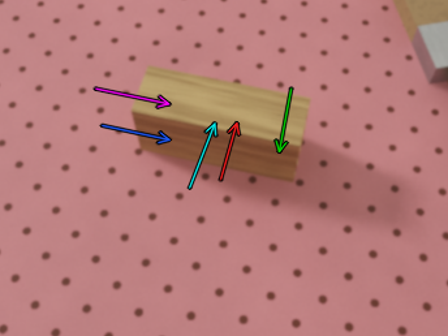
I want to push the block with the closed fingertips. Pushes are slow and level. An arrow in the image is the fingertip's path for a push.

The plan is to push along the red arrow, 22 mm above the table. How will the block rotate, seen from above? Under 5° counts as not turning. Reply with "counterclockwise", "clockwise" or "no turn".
counterclockwise
